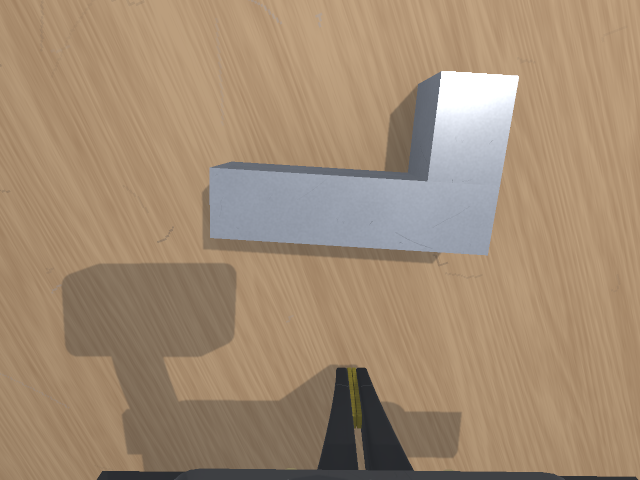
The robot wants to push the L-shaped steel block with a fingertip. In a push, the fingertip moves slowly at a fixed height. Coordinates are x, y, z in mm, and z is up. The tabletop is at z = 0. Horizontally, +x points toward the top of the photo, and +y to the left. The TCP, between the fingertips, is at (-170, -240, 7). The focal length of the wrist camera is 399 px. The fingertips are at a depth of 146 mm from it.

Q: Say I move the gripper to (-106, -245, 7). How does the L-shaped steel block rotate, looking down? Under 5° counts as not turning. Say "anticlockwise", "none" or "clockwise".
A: none

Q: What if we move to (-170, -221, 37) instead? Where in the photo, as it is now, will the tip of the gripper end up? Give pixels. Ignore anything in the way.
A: (294, 431)

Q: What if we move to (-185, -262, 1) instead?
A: (407, 398)

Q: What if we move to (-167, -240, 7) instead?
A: (351, 365)
